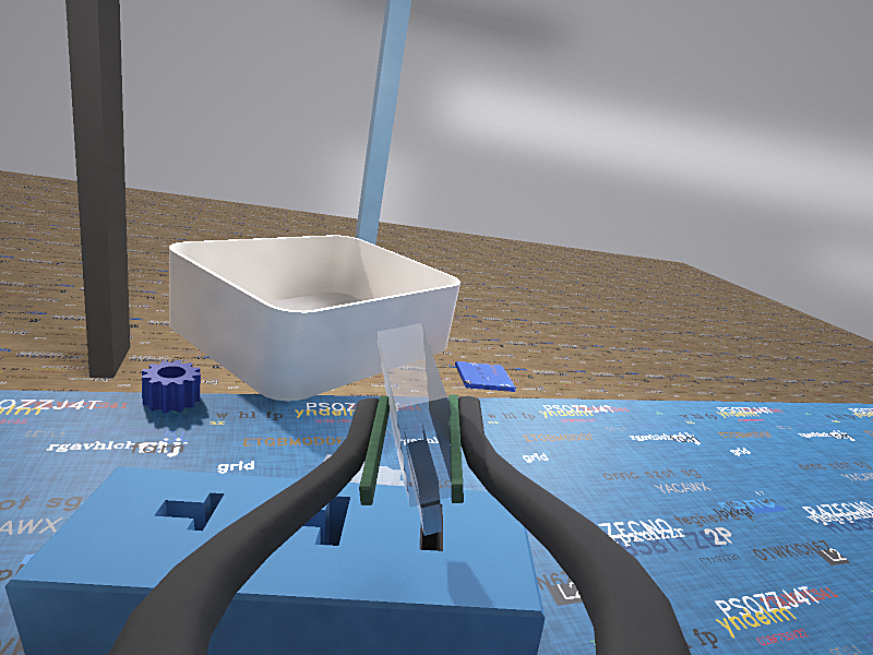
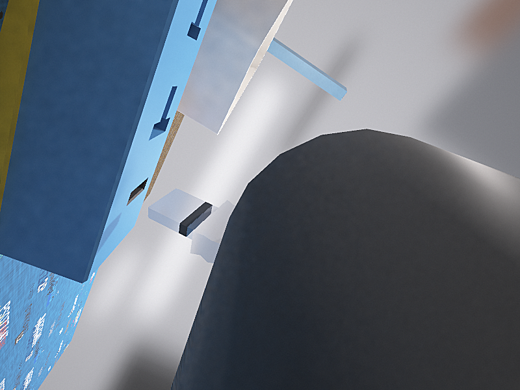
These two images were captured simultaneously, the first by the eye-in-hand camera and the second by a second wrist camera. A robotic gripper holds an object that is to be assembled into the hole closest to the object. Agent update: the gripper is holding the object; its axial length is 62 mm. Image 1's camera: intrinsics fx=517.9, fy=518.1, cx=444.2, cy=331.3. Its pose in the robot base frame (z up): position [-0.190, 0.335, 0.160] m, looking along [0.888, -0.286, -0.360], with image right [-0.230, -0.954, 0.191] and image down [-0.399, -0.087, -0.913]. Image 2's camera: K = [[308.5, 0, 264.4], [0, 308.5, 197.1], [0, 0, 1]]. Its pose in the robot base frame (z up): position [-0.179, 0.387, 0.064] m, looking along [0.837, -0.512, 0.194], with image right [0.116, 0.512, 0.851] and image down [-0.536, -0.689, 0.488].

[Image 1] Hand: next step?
Tilt the object's tail end 6 deg right and 20 deg away from the camera, pivoting on its leading end. Turn it 15 deg clockwise, as seen from its tail end. Move the object 2.4 mm right and 5.9 mm away from the camera. Then guide it straight in.
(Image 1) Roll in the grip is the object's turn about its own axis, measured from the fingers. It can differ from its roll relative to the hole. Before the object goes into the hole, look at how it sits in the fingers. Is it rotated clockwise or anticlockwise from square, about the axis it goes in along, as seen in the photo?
It's rotated anticlockwise from square.
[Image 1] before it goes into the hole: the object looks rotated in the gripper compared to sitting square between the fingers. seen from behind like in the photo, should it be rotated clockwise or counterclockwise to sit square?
clockwise
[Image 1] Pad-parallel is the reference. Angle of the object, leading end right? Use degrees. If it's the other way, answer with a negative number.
1
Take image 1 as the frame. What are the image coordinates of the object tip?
(426, 505)
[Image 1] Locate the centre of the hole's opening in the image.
(431, 525)
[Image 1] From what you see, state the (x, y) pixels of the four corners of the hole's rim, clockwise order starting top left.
(423, 504), (440, 505), (440, 549), (421, 548)
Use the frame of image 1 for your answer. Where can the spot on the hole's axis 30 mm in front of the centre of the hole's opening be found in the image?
(439, 448)
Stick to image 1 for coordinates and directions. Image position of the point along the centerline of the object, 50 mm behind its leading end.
(414, 397)
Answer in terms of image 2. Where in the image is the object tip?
(162, 201)
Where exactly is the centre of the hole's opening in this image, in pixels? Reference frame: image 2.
(138, 190)
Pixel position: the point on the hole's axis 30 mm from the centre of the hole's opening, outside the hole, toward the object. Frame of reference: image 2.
(198, 216)
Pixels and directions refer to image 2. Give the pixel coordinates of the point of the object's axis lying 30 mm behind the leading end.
(219, 229)
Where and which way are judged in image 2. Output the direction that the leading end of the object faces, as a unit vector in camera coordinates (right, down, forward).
[-0.89, -0.40, 0.20]
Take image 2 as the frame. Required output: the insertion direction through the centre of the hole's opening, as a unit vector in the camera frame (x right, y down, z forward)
[-0.90, -0.40, -0.16]
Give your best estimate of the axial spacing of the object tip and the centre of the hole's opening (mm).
12.8 mm
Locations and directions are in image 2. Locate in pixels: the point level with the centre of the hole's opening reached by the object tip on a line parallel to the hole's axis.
(134, 190)
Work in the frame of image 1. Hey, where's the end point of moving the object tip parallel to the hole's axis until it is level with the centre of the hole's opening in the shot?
(423, 538)
